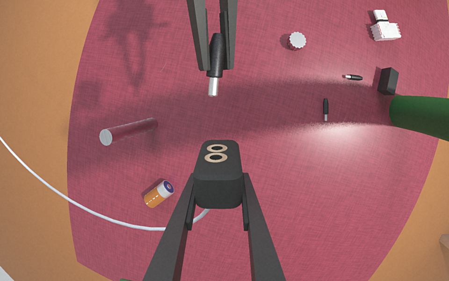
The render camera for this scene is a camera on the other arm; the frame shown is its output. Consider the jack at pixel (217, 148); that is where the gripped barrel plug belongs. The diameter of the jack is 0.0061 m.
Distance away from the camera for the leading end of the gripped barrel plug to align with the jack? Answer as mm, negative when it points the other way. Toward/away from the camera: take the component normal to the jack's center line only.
-12.8

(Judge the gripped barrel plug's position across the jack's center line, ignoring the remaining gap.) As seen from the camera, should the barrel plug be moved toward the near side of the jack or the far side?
near

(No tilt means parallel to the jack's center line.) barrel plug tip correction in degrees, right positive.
6

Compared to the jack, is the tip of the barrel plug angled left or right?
Left.

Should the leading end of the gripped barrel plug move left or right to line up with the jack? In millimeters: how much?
1.6 mm right

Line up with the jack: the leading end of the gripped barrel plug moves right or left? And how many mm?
1.6 mm right

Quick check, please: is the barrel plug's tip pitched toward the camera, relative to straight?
Yes

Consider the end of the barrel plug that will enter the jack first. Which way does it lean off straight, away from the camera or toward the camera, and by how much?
Toward the camera, 7°

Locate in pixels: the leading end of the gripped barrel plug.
(212, 96)

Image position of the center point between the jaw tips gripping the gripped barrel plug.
(216, 70)

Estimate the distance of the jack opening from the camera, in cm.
10.6 cm

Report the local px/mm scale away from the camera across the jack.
0.7

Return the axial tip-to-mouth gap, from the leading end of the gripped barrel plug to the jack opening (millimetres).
25.0

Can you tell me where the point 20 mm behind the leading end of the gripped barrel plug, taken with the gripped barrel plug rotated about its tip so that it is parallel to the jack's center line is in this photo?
(211, 60)

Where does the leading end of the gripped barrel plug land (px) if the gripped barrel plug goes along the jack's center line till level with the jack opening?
(213, 139)

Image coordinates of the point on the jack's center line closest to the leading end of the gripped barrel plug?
(215, 100)
